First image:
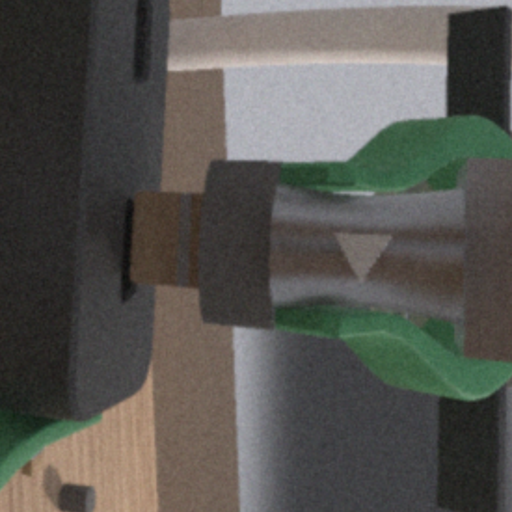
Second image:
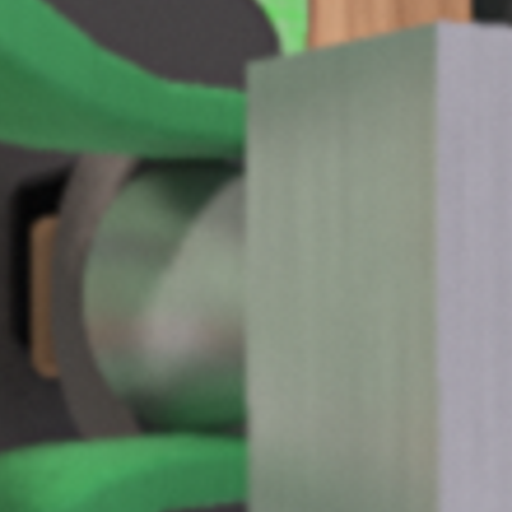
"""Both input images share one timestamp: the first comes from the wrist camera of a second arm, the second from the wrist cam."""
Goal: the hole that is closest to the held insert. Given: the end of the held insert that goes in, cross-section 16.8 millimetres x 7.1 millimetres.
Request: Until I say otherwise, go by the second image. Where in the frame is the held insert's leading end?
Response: [66, 296]
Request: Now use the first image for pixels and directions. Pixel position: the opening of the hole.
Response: [131, 250]
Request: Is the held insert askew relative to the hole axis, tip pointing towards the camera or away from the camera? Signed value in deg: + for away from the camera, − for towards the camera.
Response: 0.0
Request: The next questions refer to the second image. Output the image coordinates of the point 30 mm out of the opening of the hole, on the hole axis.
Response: [215, 261]
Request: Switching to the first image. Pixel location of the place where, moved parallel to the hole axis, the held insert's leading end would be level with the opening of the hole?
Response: [132, 236]
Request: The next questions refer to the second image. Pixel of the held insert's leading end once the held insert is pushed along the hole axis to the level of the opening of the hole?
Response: [61, 296]
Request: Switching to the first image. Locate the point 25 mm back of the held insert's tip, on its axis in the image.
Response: [274, 244]
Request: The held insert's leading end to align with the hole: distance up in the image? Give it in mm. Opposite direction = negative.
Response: -3
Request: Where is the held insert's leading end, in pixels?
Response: [138, 236]
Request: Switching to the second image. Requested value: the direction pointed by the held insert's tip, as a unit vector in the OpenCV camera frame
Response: [-0.49, 0.01, 0.87]
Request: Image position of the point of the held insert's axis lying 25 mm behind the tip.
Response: [194, 296]
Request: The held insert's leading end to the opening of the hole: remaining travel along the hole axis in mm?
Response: 1 mm
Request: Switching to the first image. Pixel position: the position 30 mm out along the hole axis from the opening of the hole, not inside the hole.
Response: [296, 261]
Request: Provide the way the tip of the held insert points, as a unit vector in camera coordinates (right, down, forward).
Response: [-0.93, -0.03, 0.36]
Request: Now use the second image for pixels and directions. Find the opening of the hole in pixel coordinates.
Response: [60, 267]
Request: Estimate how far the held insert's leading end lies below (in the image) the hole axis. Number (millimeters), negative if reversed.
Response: 3
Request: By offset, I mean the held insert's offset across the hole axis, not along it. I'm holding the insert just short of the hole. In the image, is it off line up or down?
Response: down
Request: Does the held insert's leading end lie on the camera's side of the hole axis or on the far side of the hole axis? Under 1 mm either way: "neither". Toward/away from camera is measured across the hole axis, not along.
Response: neither
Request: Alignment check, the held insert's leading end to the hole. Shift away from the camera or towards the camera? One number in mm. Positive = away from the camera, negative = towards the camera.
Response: 0
